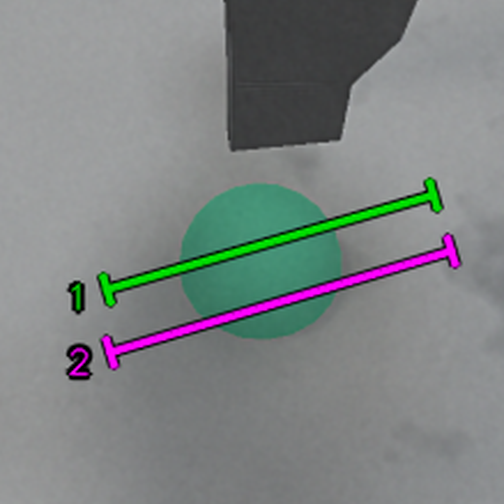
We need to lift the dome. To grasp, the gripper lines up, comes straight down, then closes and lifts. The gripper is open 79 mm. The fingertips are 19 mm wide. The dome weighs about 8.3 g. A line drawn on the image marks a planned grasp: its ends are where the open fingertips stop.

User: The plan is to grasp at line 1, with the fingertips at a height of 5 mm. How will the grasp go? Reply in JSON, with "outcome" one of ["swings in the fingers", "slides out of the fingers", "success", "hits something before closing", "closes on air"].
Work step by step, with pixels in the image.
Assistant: Open fingertips: (107, 289) and (433, 195)
Way in: clear.
The fingers overlap it by 14 mm from their tips.
Width at the pads: 36 mm
Once gripped, the pads press on it about 15° from head-on.
Weight: about 8.3 g
Center of mass: (261, 250), 2 mm horizontally from the middle of where it's gripped
The pads can hold that.
Answer: {"outcome": "success"}
